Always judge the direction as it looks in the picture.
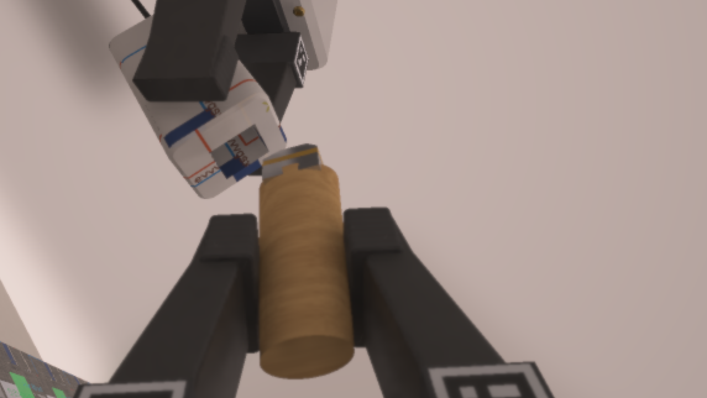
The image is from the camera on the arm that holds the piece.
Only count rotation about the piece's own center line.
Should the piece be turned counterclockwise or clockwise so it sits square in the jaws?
clockwise
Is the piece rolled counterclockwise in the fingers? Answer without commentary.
yes
